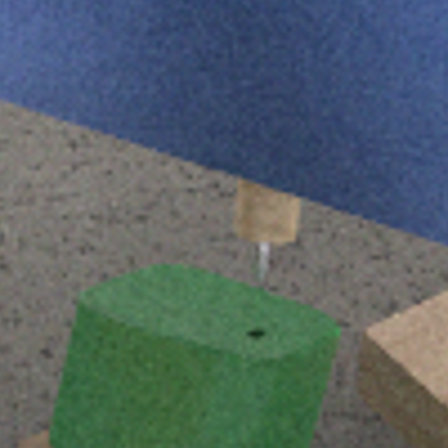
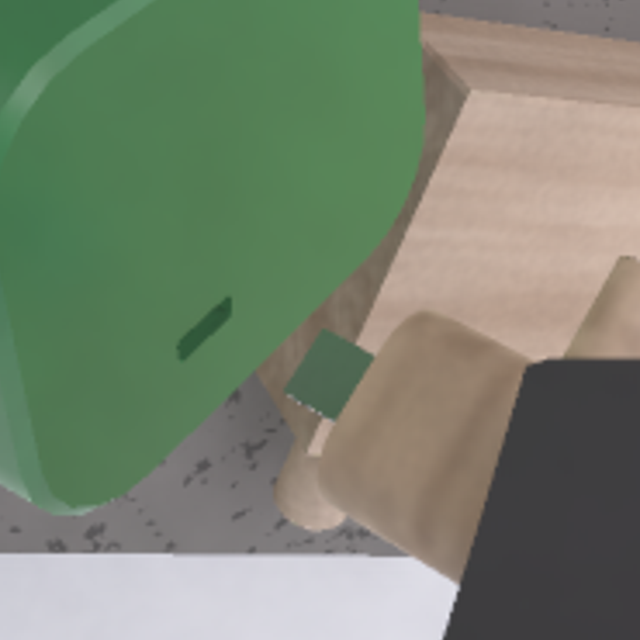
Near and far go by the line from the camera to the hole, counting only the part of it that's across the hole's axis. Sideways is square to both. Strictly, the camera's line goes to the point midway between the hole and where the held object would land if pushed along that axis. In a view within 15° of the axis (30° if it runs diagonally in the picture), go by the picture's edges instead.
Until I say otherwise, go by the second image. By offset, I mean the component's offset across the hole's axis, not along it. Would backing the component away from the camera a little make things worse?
No
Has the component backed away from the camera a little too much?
No
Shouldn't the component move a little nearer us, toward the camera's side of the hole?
No
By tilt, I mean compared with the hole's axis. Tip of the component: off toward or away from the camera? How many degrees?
Away, 8°
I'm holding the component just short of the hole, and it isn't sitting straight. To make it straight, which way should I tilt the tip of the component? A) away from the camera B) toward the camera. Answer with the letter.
B
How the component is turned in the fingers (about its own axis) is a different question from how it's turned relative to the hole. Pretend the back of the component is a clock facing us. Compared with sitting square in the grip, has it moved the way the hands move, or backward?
It has moved backward, 29°.
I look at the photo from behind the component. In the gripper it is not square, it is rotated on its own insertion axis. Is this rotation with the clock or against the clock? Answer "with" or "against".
against
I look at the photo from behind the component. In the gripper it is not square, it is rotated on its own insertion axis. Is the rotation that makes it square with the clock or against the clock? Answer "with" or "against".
with
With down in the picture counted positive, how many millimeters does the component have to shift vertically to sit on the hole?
0.7 mm
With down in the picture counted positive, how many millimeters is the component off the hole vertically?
-0.7 mm
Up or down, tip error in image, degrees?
Up 3°
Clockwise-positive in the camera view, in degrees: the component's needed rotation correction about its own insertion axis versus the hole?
29°
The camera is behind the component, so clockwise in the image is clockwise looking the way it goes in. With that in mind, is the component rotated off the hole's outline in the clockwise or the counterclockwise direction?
It's rotated off in the counterclockwise direction.
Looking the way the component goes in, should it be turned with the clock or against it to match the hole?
With it
